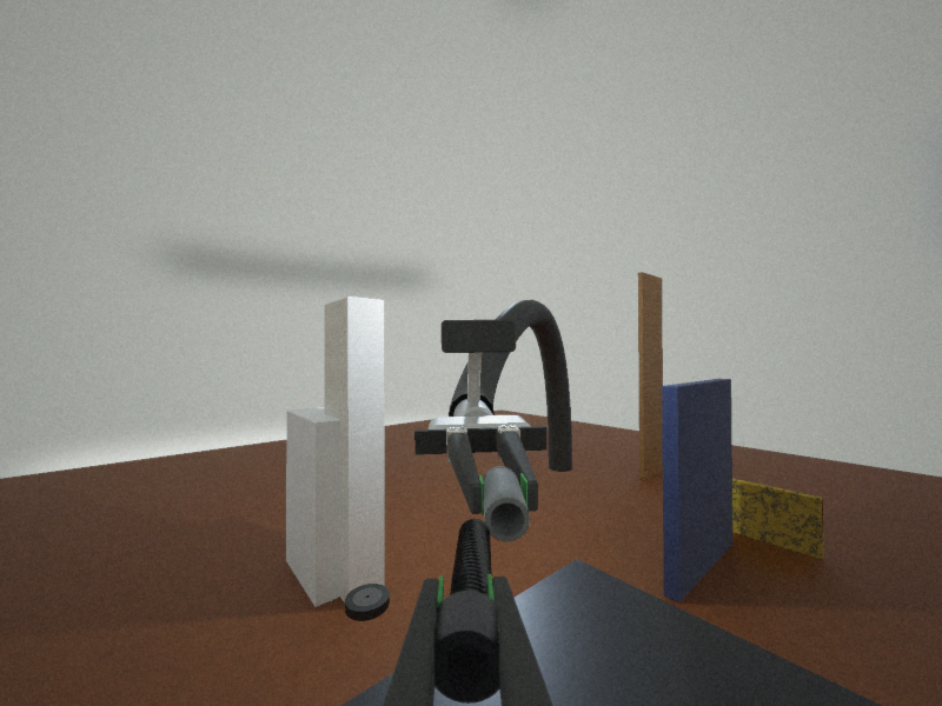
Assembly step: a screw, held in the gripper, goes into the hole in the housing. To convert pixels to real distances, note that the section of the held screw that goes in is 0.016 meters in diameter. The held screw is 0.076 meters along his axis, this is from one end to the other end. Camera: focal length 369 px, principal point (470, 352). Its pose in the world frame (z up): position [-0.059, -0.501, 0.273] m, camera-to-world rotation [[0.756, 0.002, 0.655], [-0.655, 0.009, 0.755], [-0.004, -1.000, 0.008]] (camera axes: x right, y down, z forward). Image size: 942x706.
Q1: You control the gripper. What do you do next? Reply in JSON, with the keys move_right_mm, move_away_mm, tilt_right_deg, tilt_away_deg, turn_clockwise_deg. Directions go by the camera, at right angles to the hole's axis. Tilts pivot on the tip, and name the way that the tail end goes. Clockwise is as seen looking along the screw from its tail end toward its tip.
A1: {"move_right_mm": 17.0, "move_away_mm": -4.9, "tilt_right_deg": 2, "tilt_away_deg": 0, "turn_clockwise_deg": 0}

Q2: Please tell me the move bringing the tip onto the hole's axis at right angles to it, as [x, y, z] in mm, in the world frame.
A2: [12.3, -10.9, 6.6]

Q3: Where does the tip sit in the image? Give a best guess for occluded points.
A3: (474, 533)

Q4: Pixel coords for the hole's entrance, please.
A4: (507, 519)

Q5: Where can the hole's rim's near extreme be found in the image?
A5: (505, 503)

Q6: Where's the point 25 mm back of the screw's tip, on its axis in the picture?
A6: (472, 562)

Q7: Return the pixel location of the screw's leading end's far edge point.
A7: (475, 547)

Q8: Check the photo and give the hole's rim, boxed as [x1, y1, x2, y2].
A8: [490, 503, 524, 536]

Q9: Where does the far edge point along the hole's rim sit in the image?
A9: (509, 536)

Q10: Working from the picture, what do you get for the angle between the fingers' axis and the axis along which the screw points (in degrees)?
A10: 4

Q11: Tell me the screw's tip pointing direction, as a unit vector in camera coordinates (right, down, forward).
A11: [0.04, -0.02, 1.00]

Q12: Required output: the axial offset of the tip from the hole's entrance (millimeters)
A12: 0

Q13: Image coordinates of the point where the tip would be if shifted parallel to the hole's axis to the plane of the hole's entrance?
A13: (474, 533)
